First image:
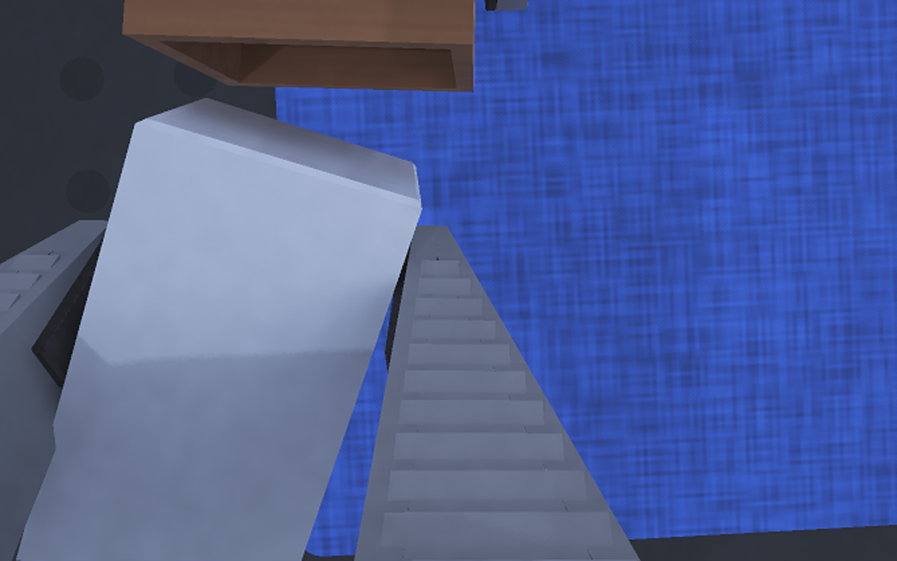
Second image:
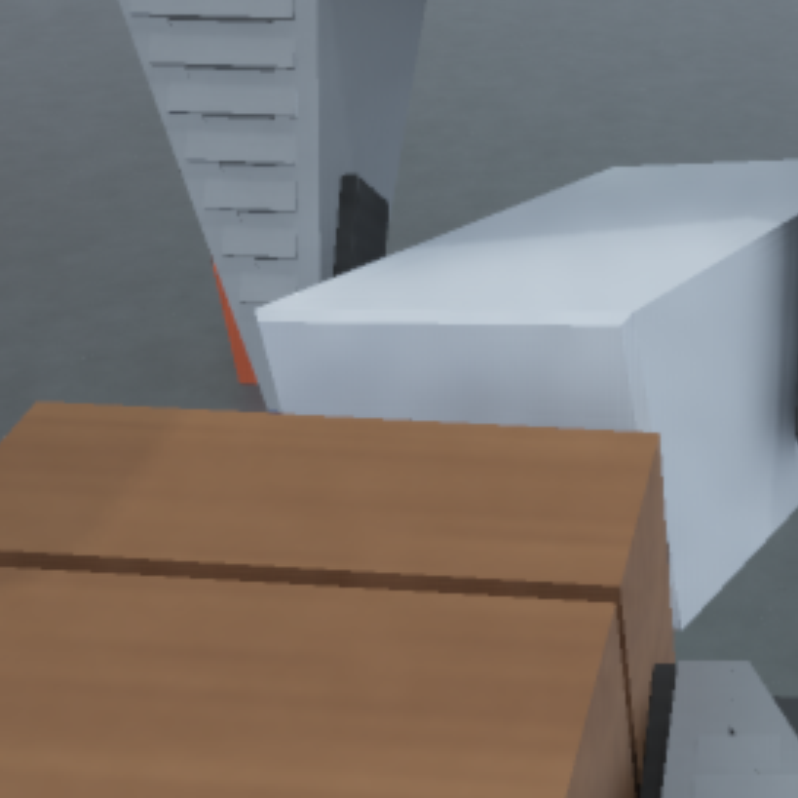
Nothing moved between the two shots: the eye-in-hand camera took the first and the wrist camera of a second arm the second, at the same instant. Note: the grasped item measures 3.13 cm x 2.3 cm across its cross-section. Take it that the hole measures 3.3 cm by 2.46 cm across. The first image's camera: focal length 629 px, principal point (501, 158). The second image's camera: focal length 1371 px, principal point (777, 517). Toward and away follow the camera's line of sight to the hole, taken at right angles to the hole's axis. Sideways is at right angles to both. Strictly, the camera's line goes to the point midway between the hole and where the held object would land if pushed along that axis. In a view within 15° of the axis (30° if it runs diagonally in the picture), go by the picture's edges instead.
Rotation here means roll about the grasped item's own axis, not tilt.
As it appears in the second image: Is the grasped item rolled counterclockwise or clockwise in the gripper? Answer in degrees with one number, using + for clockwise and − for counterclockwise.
-8

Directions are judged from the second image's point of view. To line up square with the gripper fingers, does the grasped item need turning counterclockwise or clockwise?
Clockwise

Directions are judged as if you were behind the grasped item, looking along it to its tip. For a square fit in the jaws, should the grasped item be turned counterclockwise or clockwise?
Counterclockwise
